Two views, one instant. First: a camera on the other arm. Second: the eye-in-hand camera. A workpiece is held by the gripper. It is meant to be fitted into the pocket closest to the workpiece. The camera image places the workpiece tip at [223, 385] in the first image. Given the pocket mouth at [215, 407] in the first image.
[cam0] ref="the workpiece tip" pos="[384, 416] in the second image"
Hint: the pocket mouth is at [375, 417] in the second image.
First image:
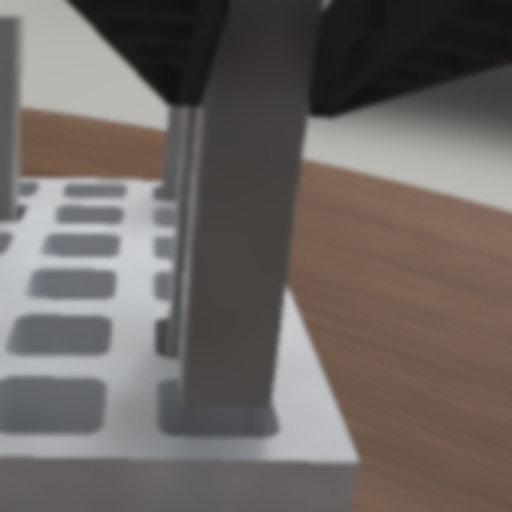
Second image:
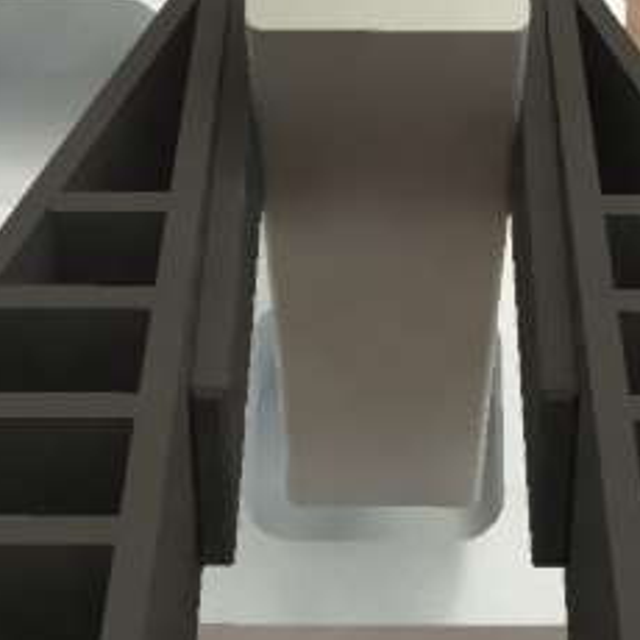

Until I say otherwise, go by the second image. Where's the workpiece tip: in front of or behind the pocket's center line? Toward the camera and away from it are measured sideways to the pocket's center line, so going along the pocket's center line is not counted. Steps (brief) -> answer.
The second image: leading end at [384, 416], pocket at [375, 417]
The first image: leading end at [223, 385], pocket at [215, 407]
Let g be the gap along the axis, d the offset away from the second image's camera, and s the offset to the right in the second image
s ≈ 0.9 mm
In the second image it looks 0.1 mm out along the axis: 0.37 g + 0.93 d = 0.1
In the first image it looks 4.5 mm out along the axis: 0.88 g + 0.47 d + 0.06 s = 4.5
Solving: g = 6.3 mm, d = -2.4 mm
Answer: In front

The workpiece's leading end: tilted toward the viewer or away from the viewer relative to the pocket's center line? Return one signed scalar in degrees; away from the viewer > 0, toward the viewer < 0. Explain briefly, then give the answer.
If it were straight, the workpiece would be seen about 22° from end-on
It's seen about 22° from end-on
Its upper end leans 22 - 22 = 0°
Answer: 0

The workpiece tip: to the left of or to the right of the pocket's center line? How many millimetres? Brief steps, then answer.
Leading end at [384, 416], pocket at [375, 417]
Gap along the axis ≈ 6.4 mm
Pushed straight in, it lands at [384, 441]
Its miss has a component of 9.0 px to the right
Scale that way ≈ 10.31 px/mm
Offset = 9.0 / 10.31 = 0.9 mm
Answer: Right, 0.9 mm
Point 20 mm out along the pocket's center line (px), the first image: [223, 318]
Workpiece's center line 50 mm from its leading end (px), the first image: [247, 138]
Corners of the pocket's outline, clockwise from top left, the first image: [155, 378], [267, 381], [283, 439], [156, 436]
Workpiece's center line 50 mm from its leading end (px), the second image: [386, 172]
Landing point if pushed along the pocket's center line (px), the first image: [220, 413]

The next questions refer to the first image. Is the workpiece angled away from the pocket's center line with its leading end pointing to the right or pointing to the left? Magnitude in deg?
0°

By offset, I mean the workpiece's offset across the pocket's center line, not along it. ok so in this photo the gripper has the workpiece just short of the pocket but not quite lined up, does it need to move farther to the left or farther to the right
farther to the left
